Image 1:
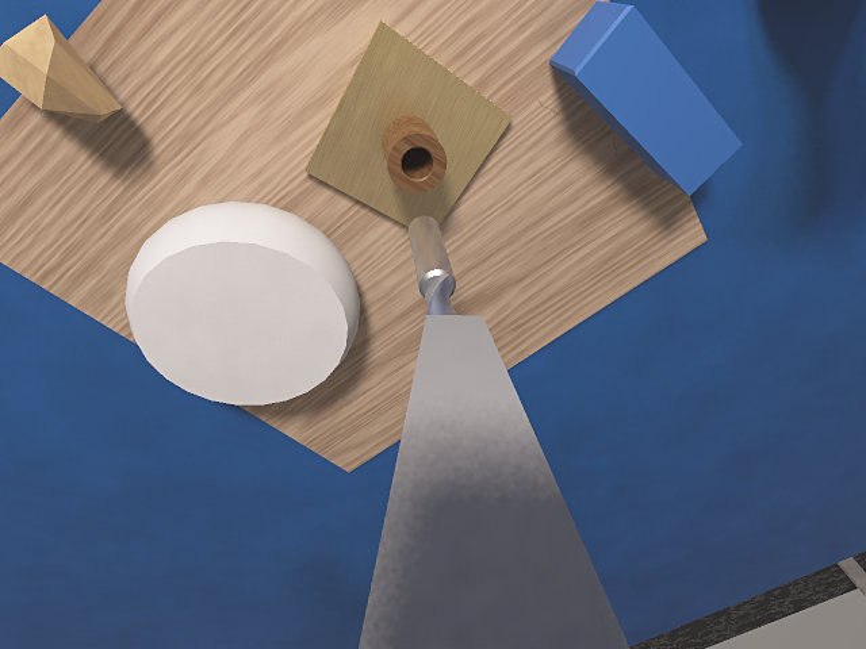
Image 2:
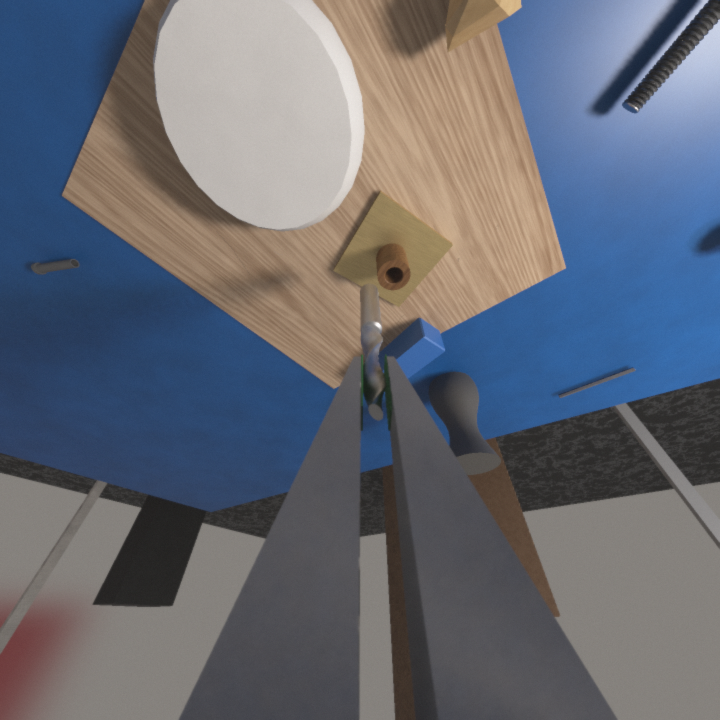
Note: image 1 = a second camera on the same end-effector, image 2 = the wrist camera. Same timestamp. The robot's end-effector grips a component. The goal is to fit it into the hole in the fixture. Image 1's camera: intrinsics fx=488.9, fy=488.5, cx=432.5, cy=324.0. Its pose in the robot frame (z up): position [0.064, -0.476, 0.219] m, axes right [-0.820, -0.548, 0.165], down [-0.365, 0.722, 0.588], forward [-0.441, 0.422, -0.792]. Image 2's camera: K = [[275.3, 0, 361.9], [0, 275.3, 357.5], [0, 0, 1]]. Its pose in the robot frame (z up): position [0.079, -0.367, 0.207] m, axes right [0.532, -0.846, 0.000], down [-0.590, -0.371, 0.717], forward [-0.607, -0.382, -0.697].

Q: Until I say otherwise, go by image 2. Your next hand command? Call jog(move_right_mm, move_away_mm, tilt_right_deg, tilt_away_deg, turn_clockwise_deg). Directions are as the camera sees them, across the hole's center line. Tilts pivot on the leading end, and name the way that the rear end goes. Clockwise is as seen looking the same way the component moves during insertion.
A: jog(17.6, 2.8, -1, 2, 0)
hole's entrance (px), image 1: x=417, y=164
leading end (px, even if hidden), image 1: x=423, y=228
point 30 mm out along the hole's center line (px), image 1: x=429, y=193
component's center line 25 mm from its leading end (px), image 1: x=431, y=260
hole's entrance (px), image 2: x=393, y=275
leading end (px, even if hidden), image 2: x=369, y=290
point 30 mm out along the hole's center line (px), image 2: x=397, y=300
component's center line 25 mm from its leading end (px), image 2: x=370, y=312
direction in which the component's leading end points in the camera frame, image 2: [-0.01, -0.68, 0.73]
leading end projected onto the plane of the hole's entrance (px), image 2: x=368, y=275
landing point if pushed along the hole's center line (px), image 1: x=416, y=207
